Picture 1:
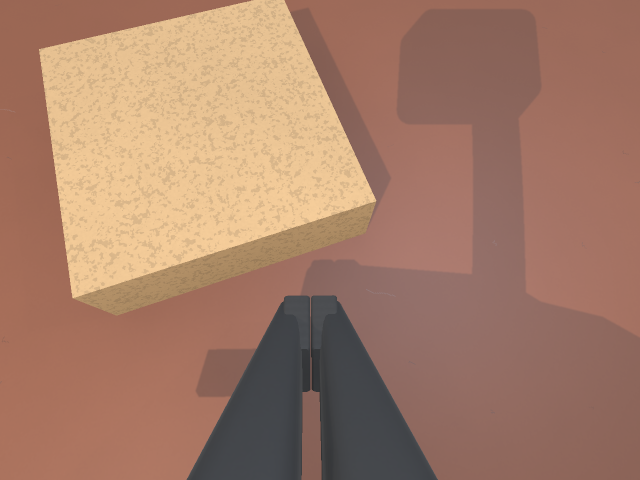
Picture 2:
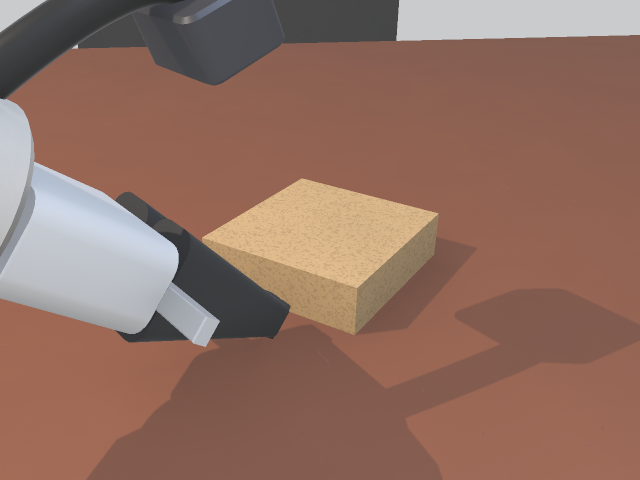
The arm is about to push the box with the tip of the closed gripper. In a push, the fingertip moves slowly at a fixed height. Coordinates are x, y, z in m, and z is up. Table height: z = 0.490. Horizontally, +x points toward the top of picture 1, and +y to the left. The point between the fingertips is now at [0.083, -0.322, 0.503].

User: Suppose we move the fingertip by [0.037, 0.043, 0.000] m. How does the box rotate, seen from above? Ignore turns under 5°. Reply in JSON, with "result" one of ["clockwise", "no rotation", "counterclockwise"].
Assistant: {"result": "clockwise"}
